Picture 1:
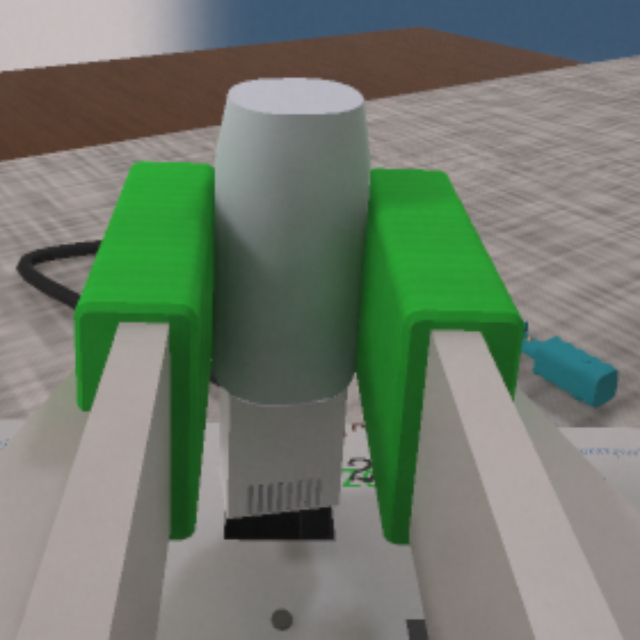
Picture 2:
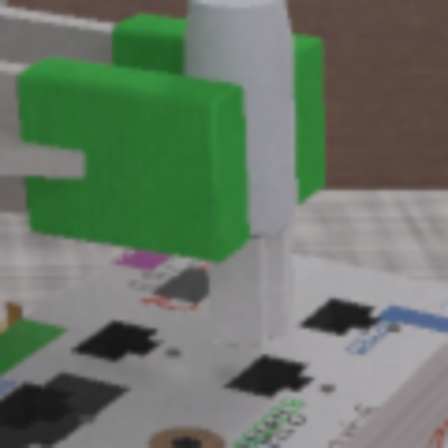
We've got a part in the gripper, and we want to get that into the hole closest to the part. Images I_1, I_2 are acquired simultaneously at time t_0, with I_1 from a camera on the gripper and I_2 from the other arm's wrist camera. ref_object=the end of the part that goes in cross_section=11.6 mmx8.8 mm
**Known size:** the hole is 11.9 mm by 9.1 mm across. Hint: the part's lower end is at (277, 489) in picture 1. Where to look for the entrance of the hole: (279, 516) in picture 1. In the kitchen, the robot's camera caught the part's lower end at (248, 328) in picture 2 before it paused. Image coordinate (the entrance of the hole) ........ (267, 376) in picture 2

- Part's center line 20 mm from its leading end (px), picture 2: (243, 181)
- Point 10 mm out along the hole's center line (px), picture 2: (269, 305)
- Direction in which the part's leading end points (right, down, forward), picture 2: [-0.06, 0.89, 0.46]
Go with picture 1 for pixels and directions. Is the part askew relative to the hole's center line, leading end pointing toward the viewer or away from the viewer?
Away
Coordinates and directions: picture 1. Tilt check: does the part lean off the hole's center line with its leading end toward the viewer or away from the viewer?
Away
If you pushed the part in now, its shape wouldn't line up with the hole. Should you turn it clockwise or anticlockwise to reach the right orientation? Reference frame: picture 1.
Turn it clockwise.
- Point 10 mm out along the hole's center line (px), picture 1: (281, 437)
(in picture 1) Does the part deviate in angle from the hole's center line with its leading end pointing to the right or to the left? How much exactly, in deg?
Left, 0.8 degrees
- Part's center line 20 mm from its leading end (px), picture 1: (285, 324)
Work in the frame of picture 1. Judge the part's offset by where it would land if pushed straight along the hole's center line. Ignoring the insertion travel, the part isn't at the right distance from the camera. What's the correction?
Move it farther from the camera.
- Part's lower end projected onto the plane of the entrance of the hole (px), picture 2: (247, 370)
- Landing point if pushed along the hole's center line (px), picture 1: (275, 537)
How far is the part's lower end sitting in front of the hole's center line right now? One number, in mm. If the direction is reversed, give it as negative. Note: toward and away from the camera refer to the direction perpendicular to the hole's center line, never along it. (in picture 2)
-1.6
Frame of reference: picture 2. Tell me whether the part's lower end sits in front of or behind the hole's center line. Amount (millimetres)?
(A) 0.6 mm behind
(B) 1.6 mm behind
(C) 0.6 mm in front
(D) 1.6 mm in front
B
